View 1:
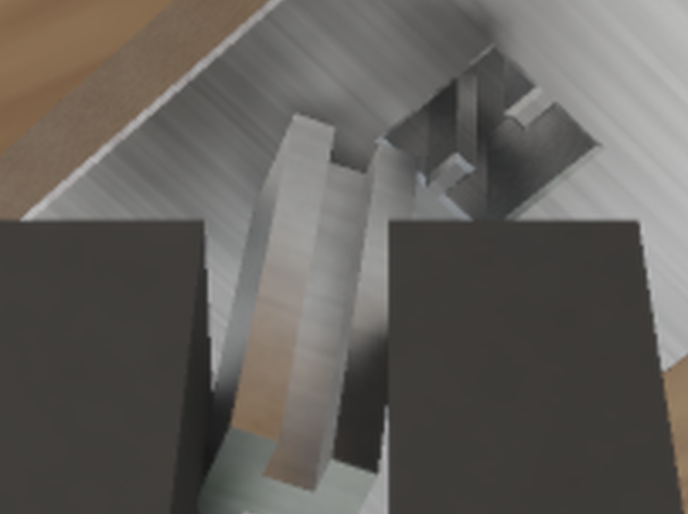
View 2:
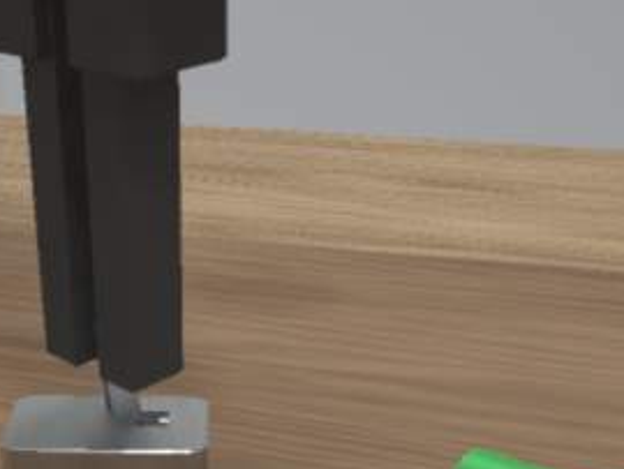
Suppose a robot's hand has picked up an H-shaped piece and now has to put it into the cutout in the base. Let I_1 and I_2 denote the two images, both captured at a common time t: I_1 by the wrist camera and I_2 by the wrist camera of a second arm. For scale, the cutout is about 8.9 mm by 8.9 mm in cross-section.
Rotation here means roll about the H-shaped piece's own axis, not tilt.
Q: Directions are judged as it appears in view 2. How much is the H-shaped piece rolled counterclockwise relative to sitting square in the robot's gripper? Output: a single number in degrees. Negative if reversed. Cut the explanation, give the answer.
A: -20.4
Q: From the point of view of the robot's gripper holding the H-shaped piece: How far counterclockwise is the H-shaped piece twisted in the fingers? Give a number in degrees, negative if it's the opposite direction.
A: -20.4
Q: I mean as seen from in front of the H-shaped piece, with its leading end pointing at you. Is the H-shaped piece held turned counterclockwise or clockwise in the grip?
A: Counterclockwise
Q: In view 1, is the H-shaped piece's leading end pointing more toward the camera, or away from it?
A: Away
